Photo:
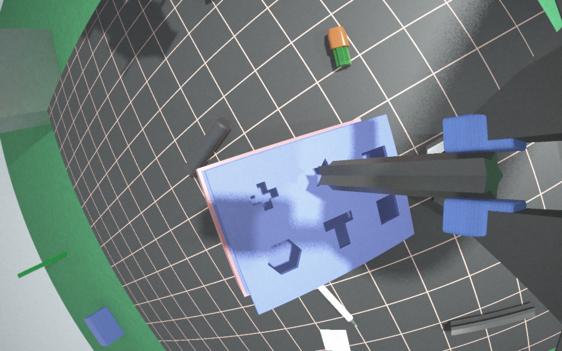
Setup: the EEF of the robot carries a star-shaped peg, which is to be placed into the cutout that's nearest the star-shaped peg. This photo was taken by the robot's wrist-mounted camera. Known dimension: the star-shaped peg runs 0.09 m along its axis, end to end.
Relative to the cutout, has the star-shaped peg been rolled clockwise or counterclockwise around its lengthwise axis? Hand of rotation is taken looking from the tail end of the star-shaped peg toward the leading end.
clockwise

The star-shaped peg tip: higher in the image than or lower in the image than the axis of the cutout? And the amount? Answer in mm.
lower, 0.9 mm

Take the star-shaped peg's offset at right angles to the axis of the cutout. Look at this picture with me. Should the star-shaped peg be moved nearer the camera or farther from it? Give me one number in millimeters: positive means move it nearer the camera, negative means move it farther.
-13.2 mm

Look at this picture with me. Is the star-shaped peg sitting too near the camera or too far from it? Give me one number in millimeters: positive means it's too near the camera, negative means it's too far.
+13.2 mm

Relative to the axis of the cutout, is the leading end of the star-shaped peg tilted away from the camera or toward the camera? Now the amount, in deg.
toward, 4°

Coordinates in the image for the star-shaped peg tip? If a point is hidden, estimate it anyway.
x=328, y=175

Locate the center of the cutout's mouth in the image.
x=325, y=173

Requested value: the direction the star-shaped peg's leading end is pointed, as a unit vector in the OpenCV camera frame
[-0.39, 0.00, 0.92]

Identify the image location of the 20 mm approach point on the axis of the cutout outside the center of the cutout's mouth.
x=341, y=173

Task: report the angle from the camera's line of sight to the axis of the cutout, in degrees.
28°

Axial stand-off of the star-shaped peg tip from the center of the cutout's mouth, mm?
29.2 mm

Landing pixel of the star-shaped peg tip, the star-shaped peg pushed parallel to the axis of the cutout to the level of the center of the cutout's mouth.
x=306, y=175

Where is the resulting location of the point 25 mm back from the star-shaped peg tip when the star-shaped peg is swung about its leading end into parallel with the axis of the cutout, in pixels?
x=355, y=175
